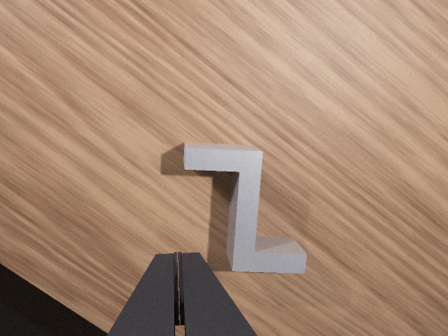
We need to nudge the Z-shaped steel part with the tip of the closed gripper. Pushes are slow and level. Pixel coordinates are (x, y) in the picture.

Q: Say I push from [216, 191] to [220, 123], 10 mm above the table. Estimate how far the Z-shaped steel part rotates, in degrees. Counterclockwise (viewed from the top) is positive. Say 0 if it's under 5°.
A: -8
